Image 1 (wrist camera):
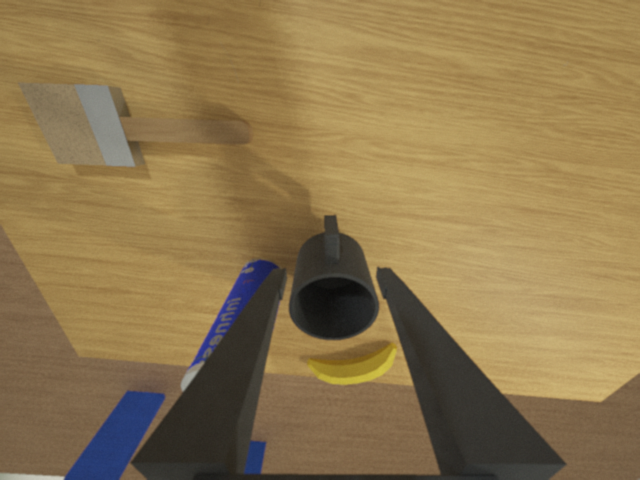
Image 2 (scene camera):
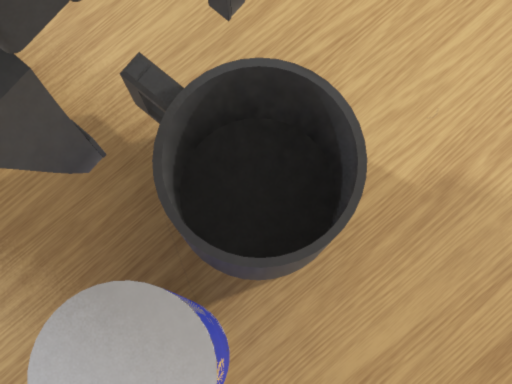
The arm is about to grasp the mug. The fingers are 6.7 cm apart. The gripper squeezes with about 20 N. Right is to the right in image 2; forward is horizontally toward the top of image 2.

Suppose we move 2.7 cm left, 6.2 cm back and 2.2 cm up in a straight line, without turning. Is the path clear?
Yes
